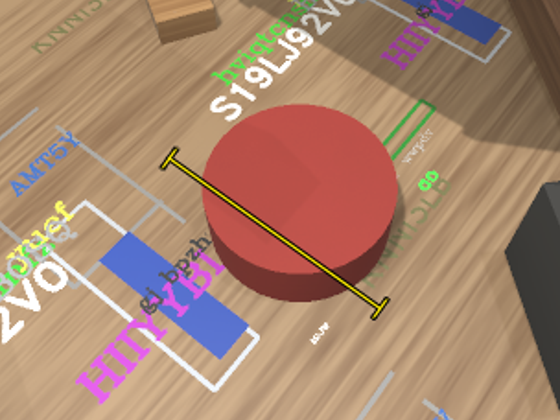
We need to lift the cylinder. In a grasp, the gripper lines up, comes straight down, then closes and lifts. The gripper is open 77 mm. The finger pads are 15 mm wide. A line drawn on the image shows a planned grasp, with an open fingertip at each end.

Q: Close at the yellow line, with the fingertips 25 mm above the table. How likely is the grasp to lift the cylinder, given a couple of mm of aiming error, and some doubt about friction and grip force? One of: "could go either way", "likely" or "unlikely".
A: unlikely
